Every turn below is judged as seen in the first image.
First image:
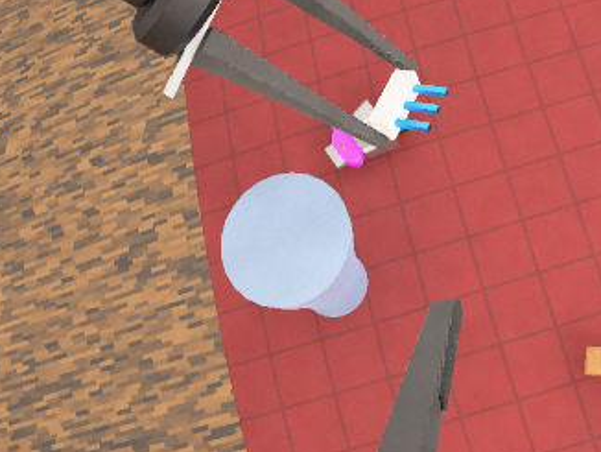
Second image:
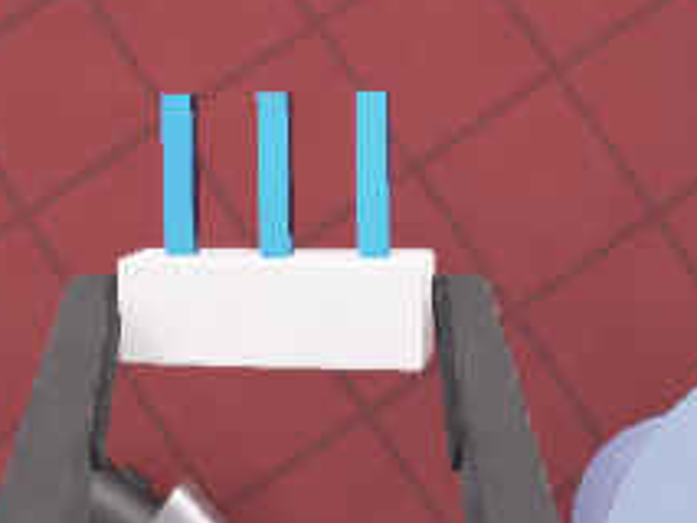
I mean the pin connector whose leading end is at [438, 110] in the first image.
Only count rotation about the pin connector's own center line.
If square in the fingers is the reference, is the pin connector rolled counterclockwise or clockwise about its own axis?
clockwise
